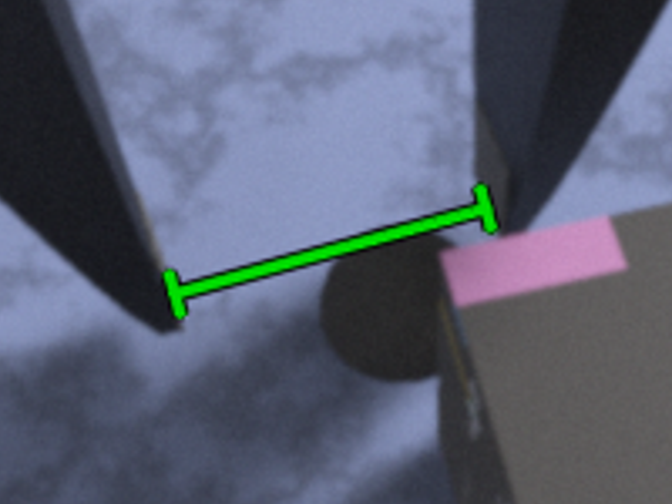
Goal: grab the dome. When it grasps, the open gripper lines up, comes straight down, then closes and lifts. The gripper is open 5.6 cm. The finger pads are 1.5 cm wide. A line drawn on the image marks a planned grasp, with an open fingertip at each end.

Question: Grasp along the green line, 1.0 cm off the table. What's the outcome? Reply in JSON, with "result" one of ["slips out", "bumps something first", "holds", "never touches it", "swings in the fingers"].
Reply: {"result": "slips out"}
